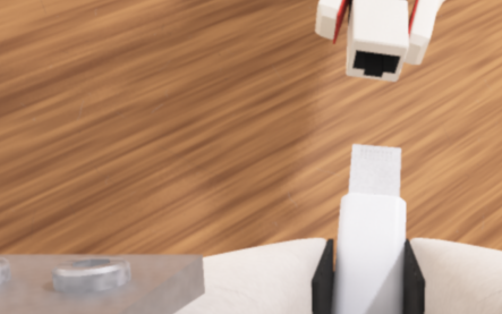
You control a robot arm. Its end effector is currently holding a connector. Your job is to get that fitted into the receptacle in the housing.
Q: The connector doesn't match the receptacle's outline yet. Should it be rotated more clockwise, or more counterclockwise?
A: It should be rotated more clockwise.
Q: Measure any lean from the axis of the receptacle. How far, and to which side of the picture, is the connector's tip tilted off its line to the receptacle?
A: 3° to the right
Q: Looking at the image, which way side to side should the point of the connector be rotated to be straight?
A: Left
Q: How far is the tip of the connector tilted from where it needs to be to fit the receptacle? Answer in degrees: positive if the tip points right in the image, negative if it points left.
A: +3°
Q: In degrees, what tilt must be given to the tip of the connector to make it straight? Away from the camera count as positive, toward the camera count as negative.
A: -4°
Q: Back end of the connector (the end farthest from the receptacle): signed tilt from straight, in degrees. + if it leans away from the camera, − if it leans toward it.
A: -4°
